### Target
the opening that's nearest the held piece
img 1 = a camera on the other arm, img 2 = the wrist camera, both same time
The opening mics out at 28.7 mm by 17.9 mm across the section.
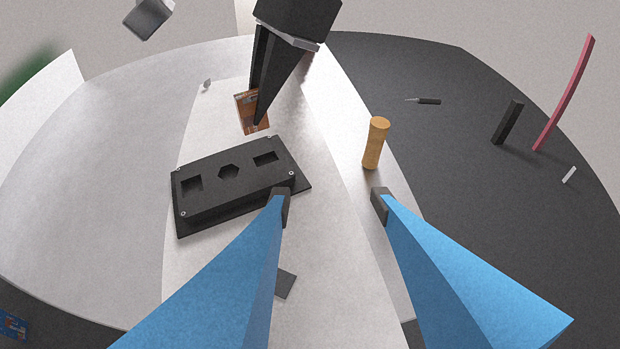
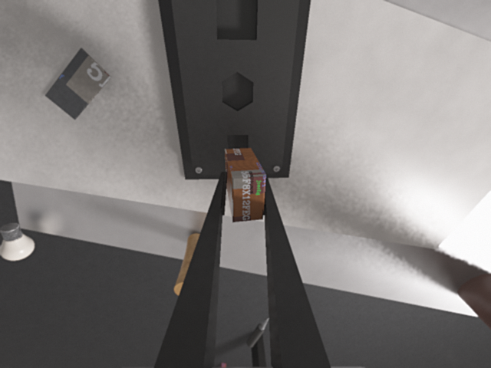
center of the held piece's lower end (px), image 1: (255, 128)
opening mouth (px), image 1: (265, 158)
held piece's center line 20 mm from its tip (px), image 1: (251, 112)
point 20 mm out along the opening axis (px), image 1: (263, 146)
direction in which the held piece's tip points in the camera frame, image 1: [0.05, 0.72, 0.69]
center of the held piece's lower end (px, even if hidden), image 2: (238, 167)
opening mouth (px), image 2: (238, 150)
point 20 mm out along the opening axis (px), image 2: (238, 159)
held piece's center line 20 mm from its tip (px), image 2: (242, 181)
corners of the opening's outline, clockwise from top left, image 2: (227, 134), (248, 134), (247, 165), (228, 165)
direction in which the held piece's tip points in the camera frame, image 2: [-0.16, -0.47, 0.87]
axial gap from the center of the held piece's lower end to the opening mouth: 48.6 mm
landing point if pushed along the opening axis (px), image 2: (236, 144)
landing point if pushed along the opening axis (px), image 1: (261, 160)
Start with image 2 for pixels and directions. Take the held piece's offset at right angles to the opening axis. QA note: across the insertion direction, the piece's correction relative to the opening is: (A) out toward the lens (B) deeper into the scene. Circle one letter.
B
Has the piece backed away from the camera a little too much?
No
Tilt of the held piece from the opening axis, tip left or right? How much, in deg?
6 degrees left
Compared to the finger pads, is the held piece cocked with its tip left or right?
left
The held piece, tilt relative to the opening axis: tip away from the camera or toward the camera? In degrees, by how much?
0 degrees
